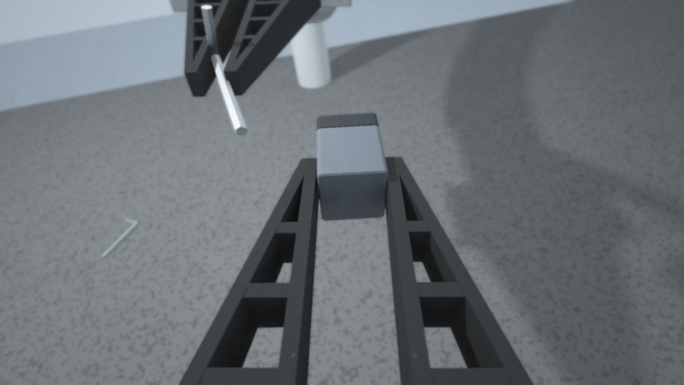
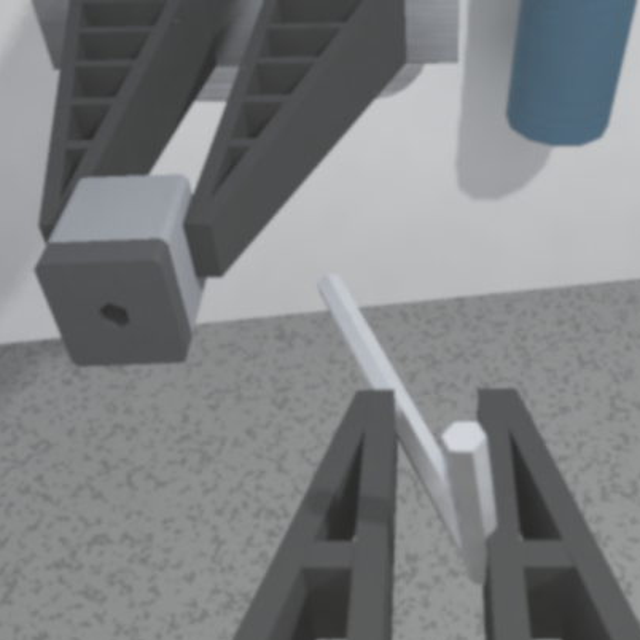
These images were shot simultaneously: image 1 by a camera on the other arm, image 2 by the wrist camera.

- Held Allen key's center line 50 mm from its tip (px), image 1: (215,57)
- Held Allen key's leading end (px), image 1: (241,131)
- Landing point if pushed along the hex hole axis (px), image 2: (329,280)
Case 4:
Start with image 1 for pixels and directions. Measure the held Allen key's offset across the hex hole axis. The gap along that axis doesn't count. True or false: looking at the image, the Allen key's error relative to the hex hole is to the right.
False
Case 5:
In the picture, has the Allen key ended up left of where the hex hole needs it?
Yes
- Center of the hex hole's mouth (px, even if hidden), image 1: (347,139)
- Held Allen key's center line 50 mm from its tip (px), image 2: (479,554)
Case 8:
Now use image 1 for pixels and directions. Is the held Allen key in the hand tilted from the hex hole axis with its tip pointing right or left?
Right
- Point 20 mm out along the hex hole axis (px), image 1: (343,102)
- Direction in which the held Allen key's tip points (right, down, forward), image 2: [-0.35, -0.66, 0.66]
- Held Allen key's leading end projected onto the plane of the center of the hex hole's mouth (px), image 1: (241,132)
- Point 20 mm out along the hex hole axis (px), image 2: (78,412)
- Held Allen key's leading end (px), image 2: (328,283)
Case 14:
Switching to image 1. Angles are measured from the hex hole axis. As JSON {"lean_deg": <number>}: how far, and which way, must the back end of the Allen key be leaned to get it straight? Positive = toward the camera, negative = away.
{"lean_deg": 3}
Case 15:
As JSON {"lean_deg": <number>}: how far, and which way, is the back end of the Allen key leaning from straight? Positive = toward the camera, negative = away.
{"lean_deg": -3}
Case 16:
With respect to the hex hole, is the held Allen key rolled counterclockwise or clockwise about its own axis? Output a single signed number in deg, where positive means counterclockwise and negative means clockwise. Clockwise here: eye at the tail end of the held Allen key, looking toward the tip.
7
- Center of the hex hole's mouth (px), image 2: (114,316)
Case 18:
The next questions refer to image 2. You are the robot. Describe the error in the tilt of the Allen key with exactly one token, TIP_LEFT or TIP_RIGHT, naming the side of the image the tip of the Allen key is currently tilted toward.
TIP_LEFT
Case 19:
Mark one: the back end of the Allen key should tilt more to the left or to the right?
left
